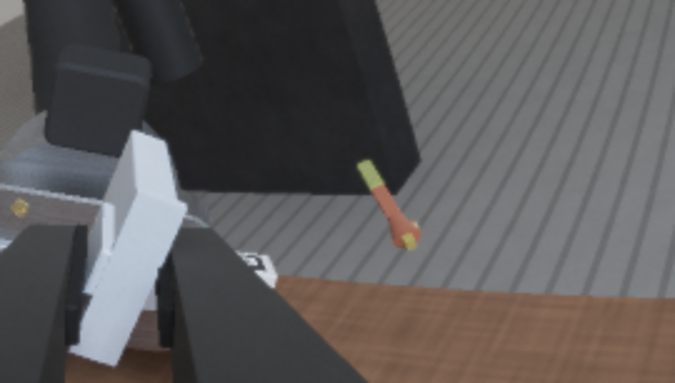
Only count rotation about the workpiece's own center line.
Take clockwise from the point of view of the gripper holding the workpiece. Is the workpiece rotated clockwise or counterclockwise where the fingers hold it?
clockwise
